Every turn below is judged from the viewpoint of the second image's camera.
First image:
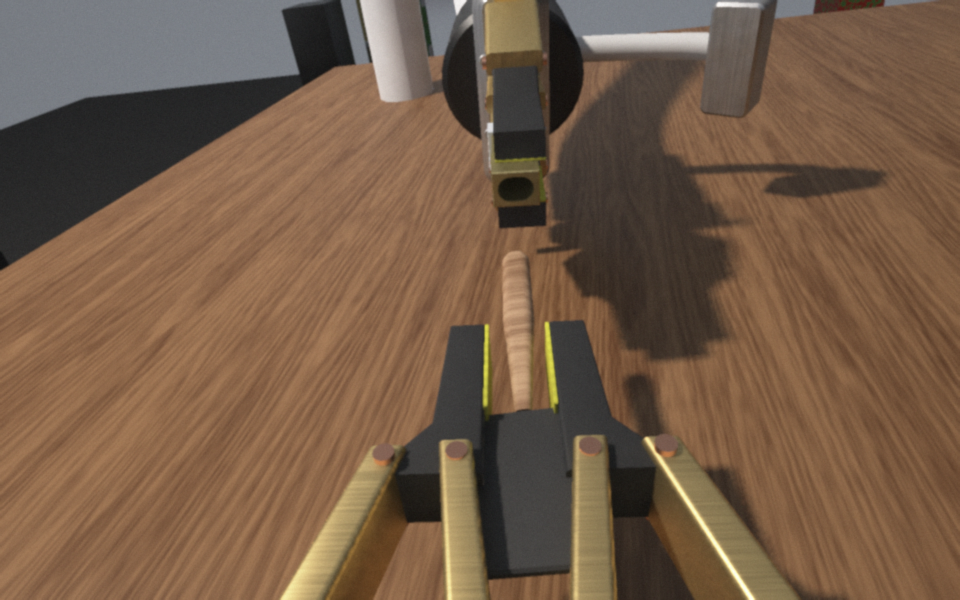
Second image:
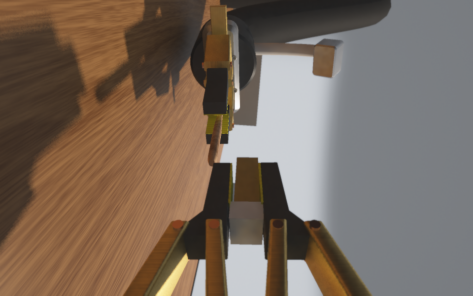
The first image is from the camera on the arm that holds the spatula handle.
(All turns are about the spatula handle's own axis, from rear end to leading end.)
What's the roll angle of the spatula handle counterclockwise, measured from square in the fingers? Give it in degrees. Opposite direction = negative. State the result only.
-6
